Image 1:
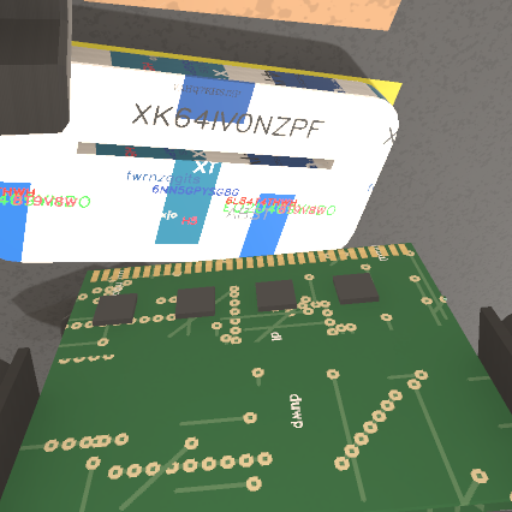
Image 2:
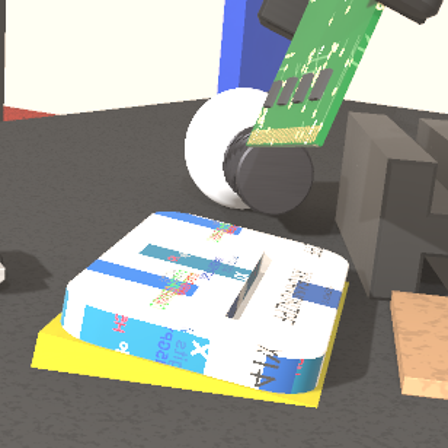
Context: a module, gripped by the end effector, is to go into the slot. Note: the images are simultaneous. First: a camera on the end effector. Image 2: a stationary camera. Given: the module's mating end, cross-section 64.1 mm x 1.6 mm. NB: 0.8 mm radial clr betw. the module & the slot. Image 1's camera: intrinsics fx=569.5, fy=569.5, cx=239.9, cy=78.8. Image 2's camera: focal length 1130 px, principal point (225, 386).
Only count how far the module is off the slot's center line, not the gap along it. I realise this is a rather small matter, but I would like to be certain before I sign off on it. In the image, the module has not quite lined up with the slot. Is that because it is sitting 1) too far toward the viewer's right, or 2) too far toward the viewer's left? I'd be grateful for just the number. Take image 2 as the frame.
2

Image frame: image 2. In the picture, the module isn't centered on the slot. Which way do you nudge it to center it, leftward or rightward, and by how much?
Rightward, 1.5 mm

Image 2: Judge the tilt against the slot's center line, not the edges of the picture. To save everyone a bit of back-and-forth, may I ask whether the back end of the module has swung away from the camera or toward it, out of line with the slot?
Away

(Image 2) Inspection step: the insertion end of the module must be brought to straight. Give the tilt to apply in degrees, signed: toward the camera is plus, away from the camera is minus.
-15°

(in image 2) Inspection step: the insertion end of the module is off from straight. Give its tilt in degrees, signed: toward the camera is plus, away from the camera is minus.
15°

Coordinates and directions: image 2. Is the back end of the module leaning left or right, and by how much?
Right, 11°

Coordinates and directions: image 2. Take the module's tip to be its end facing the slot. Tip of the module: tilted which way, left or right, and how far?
11° to the left

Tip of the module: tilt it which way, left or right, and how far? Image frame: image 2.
11° to the right
